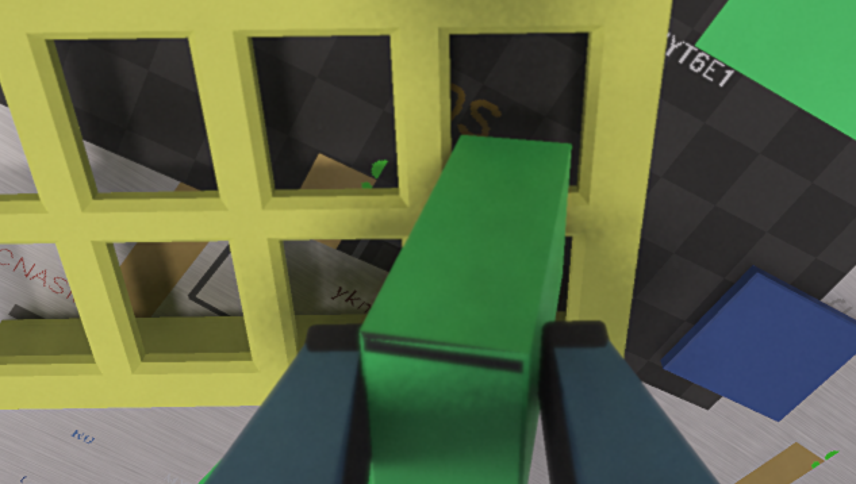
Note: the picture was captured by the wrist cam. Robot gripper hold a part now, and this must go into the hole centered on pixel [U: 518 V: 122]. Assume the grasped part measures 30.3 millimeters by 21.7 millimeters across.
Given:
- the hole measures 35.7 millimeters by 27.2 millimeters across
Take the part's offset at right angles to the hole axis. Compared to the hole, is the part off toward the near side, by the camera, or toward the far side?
Toward the far side, 16.6 mm.

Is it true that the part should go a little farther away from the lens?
No

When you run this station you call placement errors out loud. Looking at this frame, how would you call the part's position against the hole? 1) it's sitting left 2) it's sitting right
1

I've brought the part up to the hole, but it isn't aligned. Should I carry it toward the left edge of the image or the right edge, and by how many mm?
The right edge, 3.5 mm

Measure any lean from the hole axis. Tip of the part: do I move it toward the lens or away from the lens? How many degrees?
Toward the lens, 5.3°

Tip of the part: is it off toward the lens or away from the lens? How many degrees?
Away from the lens, 5.3°

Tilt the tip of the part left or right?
Left

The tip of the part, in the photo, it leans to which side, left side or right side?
right
